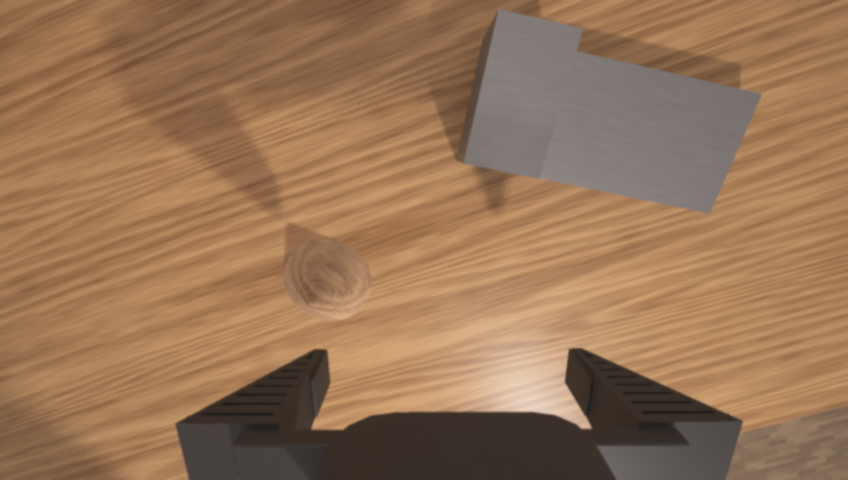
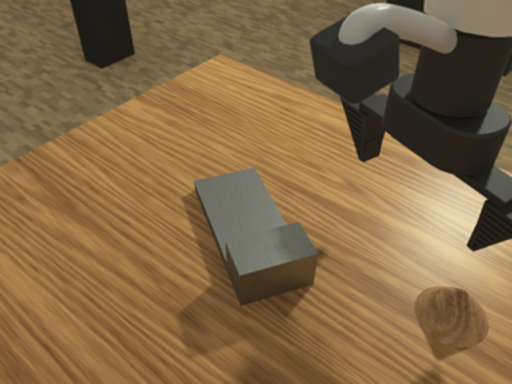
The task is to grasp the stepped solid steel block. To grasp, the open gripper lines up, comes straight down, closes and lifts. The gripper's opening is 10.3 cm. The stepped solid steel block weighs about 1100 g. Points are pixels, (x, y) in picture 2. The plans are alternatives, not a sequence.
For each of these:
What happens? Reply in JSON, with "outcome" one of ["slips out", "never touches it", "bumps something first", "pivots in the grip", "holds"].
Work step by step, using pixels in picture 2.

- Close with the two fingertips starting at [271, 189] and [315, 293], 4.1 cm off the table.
Way in: clear.
Between the pads: nothing. They close 0.6 cm short of it.
Answer: {"outcome": "never touches it"}

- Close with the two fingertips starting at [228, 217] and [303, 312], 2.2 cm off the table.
Way in: clear.
The fingers overlap it by 1.3 cm from their tips.
Width at the pads: 3.7 cm
Once gripped, the pads press on it about 10° from head-on.
Weight: about 1100 g
Center of mass: [255, 237], 3.4 cm horizontally from the middle of where it's gripped
That's more twist than the pads can resist.
Answer: {"outcome": "pivots in the grip"}
